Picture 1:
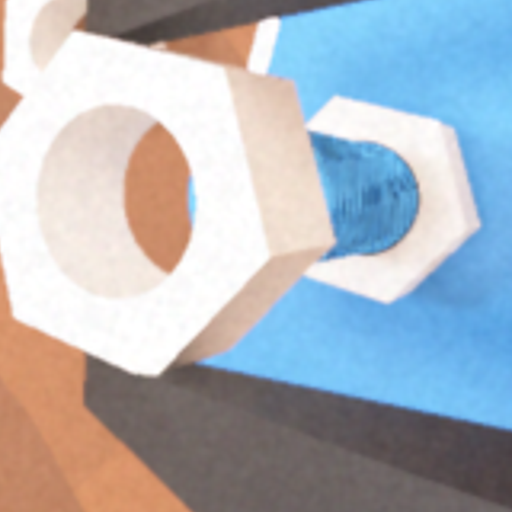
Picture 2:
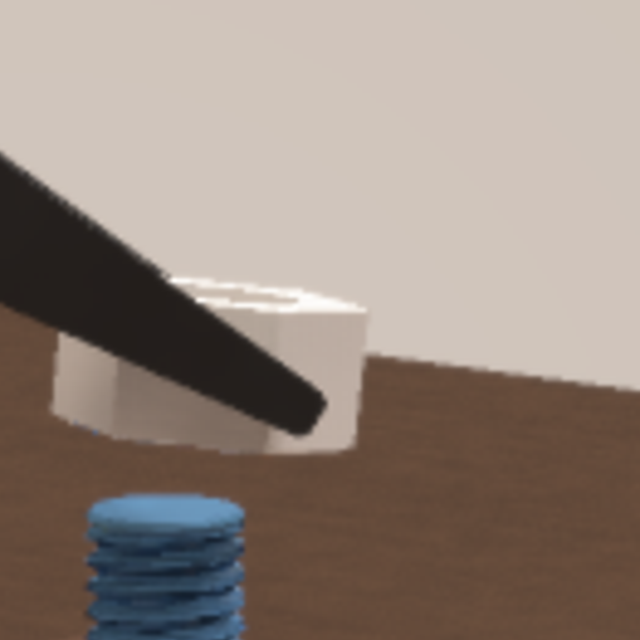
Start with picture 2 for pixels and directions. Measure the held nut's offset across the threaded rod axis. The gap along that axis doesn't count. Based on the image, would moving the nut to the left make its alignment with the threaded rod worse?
No

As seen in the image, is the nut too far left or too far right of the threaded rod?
Too far right

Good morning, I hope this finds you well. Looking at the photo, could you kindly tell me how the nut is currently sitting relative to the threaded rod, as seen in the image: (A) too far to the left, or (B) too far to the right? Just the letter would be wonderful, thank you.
B

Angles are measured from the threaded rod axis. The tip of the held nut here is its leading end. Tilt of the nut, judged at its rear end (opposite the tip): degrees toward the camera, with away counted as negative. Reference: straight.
-3°

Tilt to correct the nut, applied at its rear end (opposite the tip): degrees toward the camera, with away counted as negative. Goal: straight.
3°

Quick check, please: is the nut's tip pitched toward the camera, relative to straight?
Yes

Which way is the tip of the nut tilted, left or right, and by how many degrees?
Left, 6 degrees
